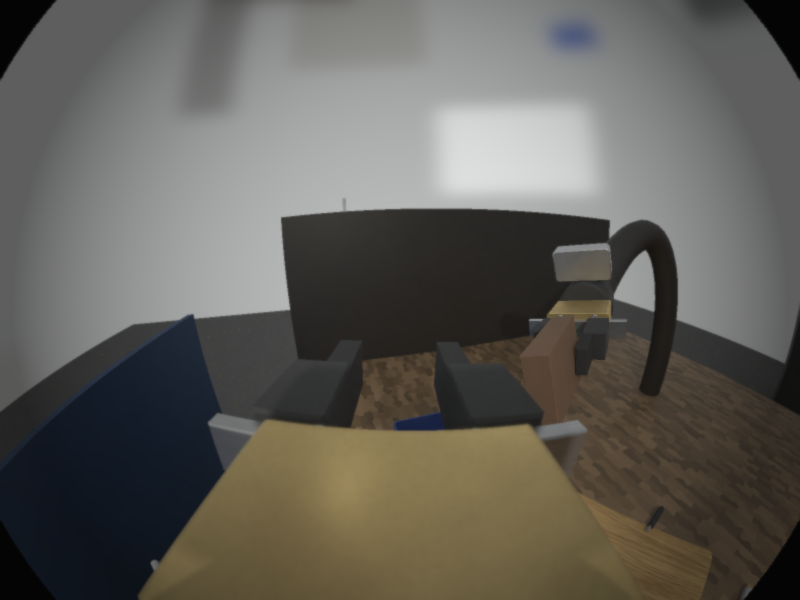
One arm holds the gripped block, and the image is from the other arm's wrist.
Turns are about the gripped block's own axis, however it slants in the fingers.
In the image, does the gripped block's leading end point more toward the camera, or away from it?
Toward

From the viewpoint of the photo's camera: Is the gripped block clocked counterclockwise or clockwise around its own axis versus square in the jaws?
Counterclockwise
